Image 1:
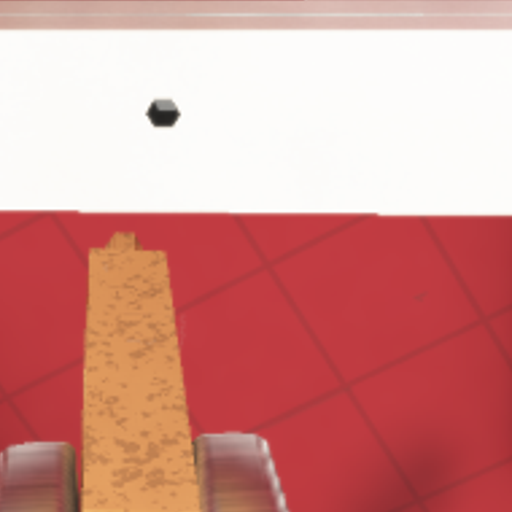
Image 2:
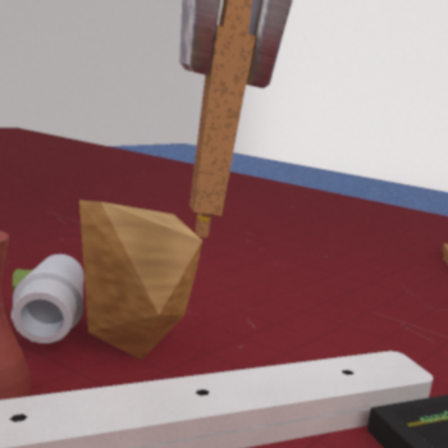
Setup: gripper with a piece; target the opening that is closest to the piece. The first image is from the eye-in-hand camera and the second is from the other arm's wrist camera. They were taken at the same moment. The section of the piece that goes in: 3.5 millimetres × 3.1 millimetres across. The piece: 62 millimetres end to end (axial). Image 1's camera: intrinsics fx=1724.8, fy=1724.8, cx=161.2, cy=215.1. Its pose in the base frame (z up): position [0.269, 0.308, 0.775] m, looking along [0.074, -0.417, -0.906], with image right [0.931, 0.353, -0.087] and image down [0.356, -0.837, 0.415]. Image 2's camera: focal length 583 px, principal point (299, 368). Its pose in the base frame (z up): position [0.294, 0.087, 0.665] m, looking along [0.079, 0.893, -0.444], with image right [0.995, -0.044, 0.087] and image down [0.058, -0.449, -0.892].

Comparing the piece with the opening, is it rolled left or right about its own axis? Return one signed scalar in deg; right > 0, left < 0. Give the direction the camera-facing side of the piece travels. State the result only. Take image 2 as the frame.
-6

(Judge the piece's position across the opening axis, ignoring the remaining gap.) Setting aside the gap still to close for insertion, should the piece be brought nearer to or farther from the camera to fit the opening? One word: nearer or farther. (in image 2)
nearer

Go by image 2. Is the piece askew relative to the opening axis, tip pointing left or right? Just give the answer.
Left

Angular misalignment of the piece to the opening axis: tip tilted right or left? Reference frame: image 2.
Left
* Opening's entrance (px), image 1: (163, 113)
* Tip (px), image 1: (124, 246)
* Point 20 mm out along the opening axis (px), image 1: (147, 180)
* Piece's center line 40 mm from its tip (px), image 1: (135, 499)
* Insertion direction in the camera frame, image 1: [0.09, -0.41, 0.91]
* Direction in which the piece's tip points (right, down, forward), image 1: [-0.04, -0.46, 0.89]
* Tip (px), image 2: (201, 235)
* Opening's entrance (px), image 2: (202, 392)
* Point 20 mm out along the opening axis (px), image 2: (203, 327)
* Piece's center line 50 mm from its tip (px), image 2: (235, 12)
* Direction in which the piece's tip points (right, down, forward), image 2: [-0.22, 0.88, 0.43]
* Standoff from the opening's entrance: 43.9 mm
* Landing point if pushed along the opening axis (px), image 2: (199, 386)
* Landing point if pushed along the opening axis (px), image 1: (163, 86)

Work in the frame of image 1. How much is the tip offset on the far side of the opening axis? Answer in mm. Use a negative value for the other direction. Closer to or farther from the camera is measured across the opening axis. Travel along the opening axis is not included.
-3.3

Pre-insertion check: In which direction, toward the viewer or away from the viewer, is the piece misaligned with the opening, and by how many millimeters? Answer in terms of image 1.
Toward the viewer, 3.3 mm

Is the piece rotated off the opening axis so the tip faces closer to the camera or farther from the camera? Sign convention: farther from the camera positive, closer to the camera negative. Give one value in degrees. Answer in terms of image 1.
-1
